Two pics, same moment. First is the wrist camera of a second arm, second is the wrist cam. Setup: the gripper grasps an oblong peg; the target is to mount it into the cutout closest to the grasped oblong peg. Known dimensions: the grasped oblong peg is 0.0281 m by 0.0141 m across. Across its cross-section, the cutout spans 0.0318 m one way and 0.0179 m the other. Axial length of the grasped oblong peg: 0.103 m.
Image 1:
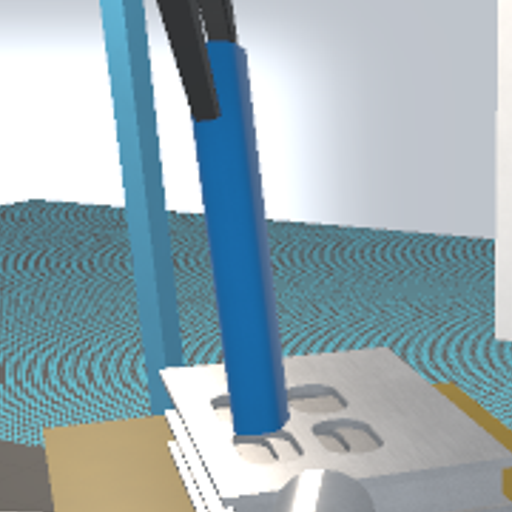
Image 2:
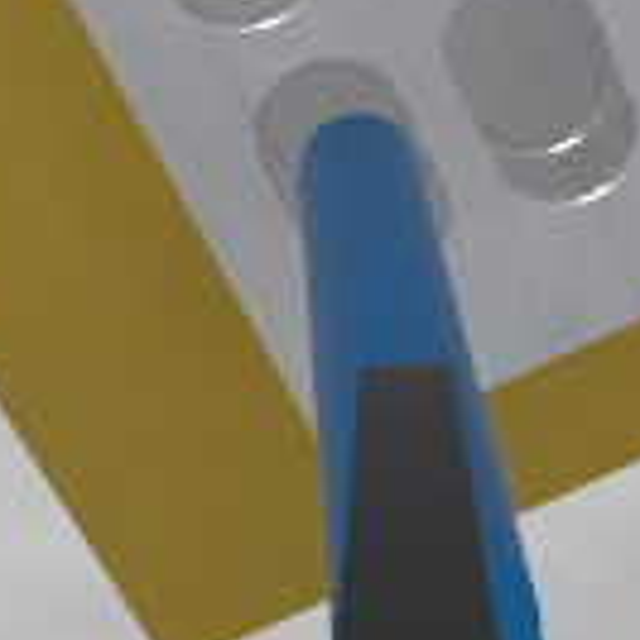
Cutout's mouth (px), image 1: (267, 445)
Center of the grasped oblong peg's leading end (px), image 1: (262, 425)
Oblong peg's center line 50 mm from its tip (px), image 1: (240, 252)
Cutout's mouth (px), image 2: (356, 178)
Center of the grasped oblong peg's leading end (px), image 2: (362, 226)
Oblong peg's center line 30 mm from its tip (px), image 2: (377, 320)
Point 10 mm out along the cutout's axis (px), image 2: (366, 213)
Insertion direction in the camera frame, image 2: [-0.11, -0.39, 0.91]
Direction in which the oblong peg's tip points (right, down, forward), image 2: [-0.03, -0.28, 0.96]
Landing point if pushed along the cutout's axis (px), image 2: (354, 199)
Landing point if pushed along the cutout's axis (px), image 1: (264, 449)
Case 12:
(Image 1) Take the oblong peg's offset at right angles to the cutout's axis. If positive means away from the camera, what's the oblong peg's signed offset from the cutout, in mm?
-2.7 mm
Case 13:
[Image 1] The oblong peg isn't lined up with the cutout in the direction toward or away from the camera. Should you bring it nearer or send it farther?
Farther
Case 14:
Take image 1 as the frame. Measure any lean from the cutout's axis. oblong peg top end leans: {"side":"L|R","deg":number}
{"side":"L","deg":2.5}
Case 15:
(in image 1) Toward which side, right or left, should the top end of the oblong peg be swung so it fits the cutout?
right
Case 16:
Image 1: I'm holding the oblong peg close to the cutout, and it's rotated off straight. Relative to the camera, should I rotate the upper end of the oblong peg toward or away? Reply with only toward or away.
toward
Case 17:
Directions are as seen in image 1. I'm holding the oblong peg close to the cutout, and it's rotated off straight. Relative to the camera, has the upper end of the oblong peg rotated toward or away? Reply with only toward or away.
away
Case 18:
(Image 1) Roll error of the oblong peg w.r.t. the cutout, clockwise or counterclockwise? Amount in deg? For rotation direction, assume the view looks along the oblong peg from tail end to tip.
Clockwise, 21.5 degrees
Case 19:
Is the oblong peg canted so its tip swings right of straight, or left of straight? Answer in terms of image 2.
Right
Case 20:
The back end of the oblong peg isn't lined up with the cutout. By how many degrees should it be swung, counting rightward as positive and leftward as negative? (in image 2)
+2.3°
